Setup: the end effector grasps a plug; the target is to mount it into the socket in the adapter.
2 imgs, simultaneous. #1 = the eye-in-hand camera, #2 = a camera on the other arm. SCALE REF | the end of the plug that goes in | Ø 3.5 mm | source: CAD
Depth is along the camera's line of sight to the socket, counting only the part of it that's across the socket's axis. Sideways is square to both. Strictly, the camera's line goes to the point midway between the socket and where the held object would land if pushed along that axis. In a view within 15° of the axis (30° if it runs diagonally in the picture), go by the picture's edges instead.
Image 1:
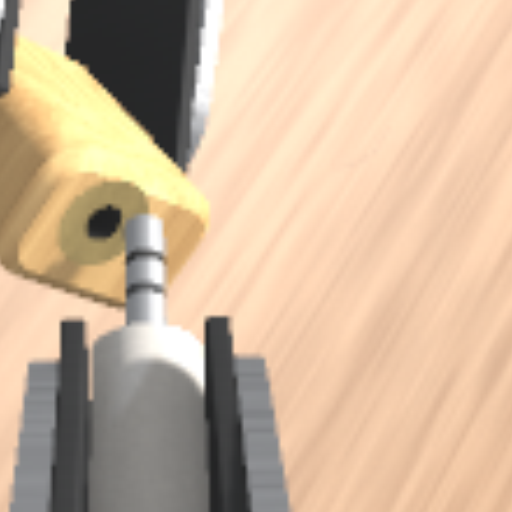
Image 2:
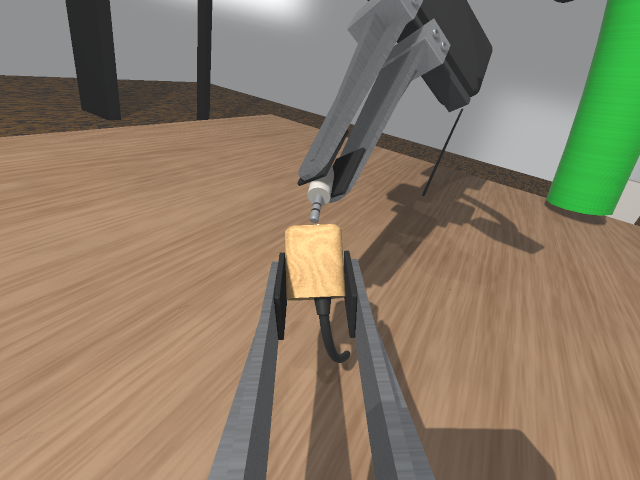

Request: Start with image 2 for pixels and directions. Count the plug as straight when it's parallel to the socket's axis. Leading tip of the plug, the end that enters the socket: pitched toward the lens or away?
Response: Toward the lens
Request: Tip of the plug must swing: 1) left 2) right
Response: 2
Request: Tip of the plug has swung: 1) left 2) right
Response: 1
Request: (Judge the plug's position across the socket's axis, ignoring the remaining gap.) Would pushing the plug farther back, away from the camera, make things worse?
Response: No
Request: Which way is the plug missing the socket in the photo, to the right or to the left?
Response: It's missing it to the left.
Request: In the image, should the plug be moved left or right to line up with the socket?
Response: Right
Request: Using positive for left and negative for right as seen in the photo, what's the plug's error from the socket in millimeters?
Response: +2 mm
